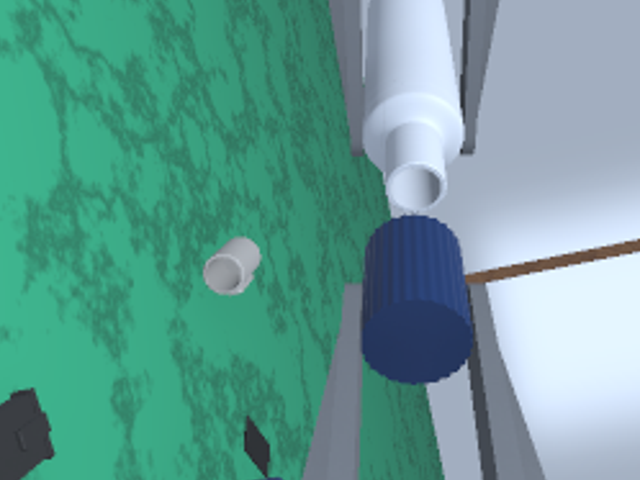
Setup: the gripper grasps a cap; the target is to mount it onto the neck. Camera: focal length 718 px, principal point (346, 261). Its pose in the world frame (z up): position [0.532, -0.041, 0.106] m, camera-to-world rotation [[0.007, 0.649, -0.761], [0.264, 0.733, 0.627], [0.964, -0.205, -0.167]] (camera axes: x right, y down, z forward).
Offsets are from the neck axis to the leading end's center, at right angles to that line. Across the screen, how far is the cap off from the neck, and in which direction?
1.5 mm to the left

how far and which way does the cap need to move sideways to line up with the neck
1.5 mm right

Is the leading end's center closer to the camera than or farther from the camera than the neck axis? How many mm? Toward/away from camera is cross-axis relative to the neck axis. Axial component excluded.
farther, 0.7 mm

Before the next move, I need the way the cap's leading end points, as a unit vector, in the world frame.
[-0.99, 0.11, 0.03]

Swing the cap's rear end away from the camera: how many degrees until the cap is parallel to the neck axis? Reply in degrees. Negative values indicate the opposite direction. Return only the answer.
6

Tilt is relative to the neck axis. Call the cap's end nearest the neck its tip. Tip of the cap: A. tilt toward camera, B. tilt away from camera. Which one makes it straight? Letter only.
A

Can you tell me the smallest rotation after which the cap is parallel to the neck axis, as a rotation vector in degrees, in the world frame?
[0, 1, 6]

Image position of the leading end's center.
(412, 255)

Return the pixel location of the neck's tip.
(416, 188)

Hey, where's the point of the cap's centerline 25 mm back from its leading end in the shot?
(415, 331)

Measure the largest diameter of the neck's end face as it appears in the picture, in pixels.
62 px

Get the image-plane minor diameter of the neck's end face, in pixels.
50 px

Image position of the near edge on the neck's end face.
(414, 163)

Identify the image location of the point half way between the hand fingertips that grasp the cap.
(413, 297)

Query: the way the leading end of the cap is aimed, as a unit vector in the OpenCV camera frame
[0.05, -0.57, 0.82]

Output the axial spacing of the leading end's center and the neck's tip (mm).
23.2 mm

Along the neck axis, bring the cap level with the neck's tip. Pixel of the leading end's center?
(409, 191)

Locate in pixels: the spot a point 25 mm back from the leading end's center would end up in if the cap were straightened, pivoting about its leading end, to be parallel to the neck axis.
(416, 342)
